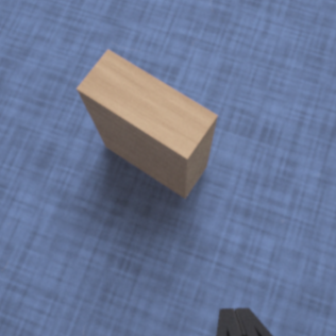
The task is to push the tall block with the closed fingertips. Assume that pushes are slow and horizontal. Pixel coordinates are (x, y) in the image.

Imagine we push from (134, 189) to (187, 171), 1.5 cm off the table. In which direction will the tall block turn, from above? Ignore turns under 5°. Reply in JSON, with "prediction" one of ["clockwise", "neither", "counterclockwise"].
{"prediction": "counterclockwise"}
